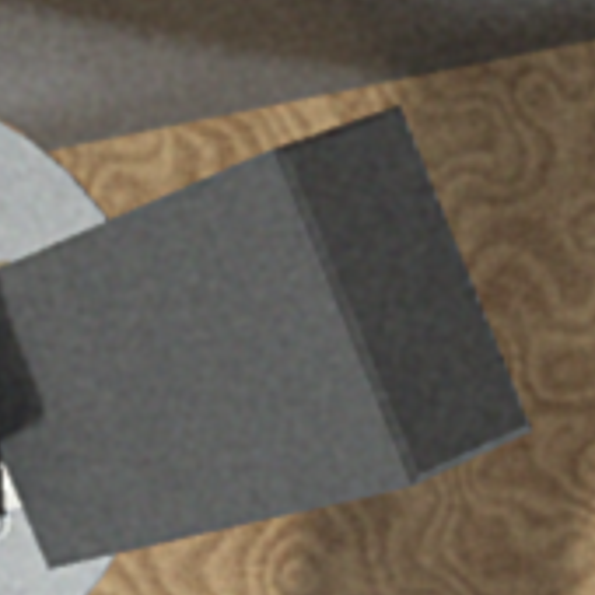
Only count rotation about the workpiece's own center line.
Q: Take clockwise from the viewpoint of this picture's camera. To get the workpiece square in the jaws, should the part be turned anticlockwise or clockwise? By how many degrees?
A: 15.9° clockwise
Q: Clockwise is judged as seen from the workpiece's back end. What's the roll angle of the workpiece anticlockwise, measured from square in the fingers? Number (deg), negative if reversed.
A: -15.9
